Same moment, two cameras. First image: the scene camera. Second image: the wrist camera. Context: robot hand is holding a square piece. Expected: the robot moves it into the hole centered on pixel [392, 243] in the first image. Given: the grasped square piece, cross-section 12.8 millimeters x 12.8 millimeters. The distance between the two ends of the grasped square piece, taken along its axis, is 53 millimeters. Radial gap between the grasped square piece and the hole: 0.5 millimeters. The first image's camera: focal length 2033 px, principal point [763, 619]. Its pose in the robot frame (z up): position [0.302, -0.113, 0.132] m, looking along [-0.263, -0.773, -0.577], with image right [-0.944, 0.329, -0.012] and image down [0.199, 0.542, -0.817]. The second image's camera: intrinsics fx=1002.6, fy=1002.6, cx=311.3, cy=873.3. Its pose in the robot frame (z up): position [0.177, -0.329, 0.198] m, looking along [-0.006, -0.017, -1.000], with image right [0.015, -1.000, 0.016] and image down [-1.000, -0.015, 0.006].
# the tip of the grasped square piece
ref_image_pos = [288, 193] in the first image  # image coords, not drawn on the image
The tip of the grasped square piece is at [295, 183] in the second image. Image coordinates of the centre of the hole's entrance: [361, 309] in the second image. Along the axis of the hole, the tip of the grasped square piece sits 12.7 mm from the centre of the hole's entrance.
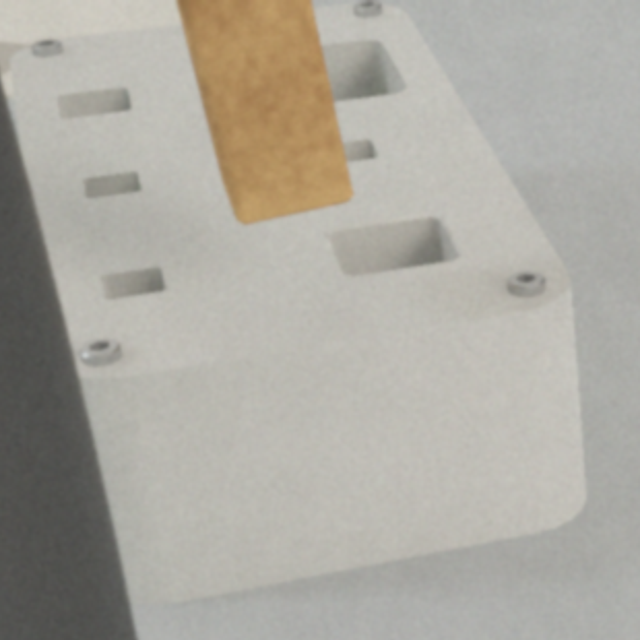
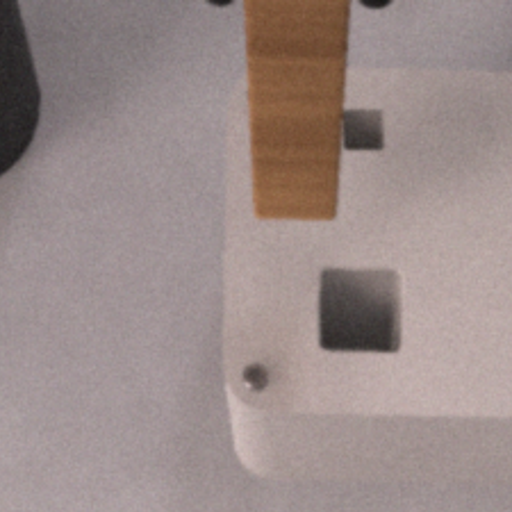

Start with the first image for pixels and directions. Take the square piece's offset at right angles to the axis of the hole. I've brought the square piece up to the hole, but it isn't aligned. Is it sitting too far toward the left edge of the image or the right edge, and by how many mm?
The left edge, 10.8 mm
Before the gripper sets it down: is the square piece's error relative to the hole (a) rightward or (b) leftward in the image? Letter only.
b
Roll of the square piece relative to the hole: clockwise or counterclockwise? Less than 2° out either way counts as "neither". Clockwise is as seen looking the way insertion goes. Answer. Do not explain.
neither
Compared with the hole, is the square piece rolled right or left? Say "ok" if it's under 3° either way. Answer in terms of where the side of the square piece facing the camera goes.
ok
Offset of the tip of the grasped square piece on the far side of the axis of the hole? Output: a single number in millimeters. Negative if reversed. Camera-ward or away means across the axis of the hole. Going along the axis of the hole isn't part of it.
-12.5
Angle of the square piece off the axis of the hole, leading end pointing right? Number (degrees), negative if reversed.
4.2
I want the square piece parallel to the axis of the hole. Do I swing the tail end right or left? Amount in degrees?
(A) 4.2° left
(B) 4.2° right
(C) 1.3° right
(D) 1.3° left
B
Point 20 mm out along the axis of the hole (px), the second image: [369, 234]
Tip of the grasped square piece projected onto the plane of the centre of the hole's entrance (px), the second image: [295, 235]
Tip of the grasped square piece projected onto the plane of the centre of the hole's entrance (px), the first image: [305, 299]
